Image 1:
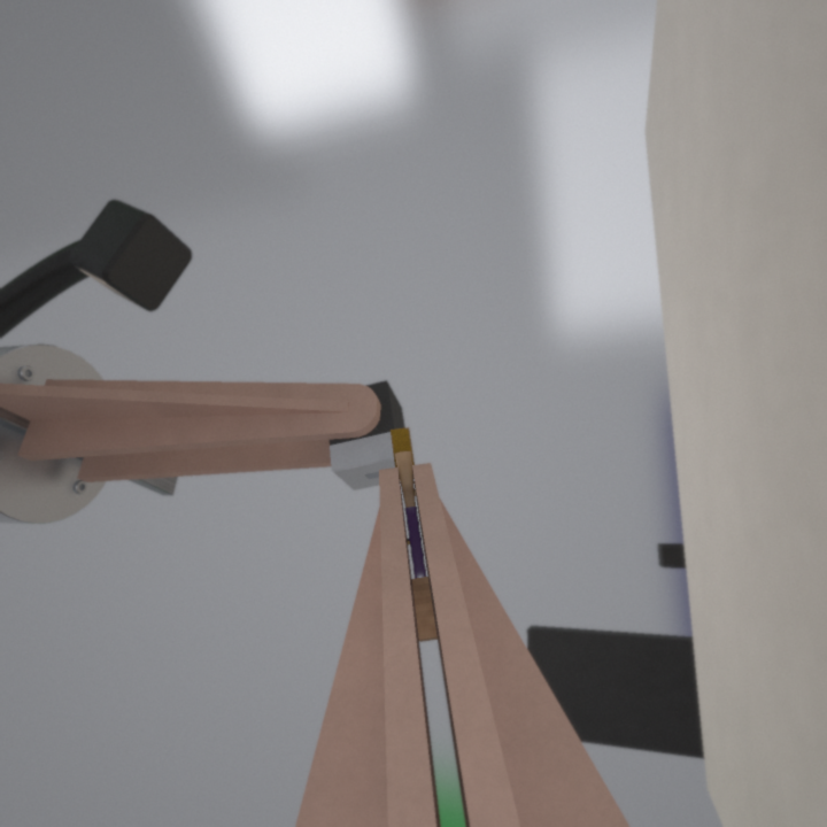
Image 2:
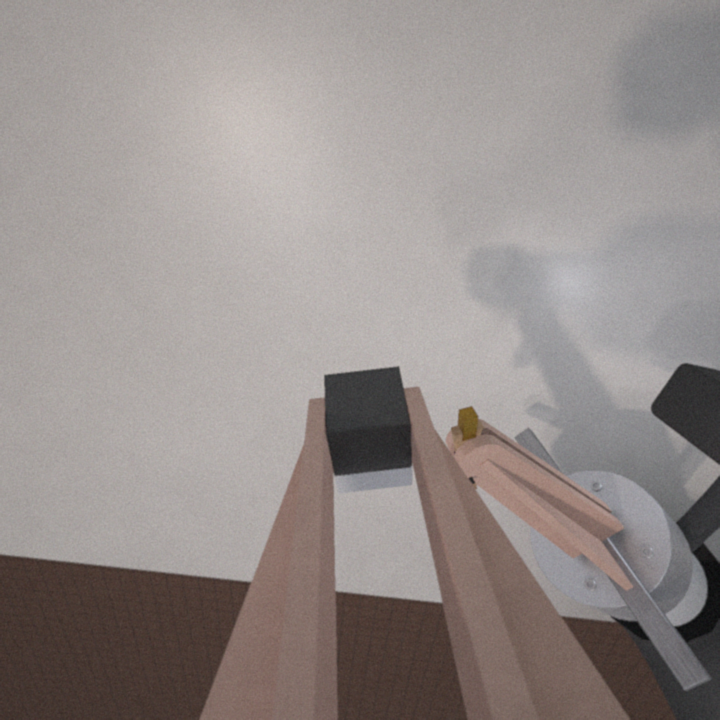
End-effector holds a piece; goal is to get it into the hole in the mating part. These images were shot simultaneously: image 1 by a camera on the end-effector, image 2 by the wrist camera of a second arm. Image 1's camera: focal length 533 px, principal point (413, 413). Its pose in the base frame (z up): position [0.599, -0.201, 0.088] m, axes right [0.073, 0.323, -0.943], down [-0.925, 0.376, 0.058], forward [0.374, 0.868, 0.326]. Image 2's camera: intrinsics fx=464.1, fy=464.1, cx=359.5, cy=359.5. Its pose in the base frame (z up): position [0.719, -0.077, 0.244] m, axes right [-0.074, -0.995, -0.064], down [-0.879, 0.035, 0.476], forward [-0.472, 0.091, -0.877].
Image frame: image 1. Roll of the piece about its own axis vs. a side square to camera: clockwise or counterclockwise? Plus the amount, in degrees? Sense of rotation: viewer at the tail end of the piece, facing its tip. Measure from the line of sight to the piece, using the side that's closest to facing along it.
Hard to tell from this view: probably between 16 deg clockwise and 12 deg counterclockwise. A closer look or another angle would help.
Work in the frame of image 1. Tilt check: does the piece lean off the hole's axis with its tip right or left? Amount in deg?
0 deg
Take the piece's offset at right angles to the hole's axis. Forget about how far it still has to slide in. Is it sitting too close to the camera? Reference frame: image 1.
Yes
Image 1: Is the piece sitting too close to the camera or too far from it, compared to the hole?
Too close
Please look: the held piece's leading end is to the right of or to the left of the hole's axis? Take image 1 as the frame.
right
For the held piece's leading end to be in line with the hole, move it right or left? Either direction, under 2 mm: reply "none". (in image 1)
left
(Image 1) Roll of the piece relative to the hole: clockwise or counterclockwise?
clockwise
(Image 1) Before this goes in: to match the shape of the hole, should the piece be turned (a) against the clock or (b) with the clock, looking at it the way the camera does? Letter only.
a
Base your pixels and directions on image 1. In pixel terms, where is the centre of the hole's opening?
(374, 475)
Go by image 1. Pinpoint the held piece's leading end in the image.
(400, 432)
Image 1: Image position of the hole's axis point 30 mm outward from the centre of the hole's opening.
(387, 585)
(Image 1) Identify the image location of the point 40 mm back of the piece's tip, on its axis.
(426, 618)
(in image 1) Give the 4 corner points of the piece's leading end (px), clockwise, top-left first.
(390, 429), (409, 427), (409, 434), (391, 437)
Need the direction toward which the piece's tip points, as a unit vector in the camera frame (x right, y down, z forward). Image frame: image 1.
[-0.14, -0.89, 0.44]
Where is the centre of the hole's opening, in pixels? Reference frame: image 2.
(371, 459)
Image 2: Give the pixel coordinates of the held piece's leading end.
(468, 412)
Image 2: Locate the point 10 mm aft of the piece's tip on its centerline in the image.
(466, 434)
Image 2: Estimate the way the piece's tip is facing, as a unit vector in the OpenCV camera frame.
[-0.09, -0.75, -0.65]
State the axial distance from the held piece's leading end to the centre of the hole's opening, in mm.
2.2 mm
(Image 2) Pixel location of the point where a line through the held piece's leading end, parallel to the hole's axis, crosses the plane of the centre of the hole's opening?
(469, 407)
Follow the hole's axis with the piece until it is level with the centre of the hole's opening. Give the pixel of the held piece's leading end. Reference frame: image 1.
(398, 423)
